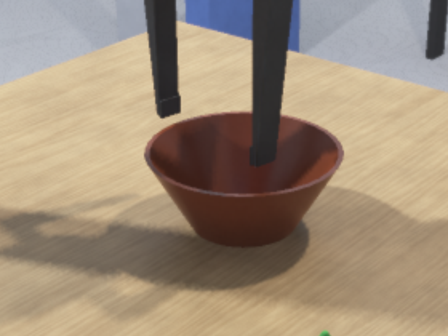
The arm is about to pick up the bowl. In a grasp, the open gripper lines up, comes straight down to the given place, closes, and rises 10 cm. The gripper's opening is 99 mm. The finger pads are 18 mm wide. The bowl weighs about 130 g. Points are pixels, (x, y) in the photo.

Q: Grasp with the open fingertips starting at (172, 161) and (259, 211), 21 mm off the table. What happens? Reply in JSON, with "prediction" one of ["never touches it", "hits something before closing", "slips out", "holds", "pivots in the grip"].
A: {"prediction": "pivots in the grip"}
